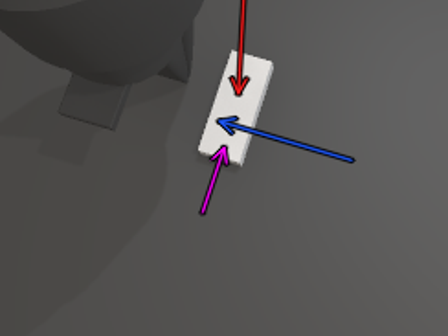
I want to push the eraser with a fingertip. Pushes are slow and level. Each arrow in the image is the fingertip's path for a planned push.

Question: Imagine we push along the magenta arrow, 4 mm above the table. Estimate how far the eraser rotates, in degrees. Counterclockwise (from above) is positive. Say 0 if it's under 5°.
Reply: 0

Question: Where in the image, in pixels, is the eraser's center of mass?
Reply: [236, 108]

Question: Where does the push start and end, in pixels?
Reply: From [202, 212] to [224, 147]
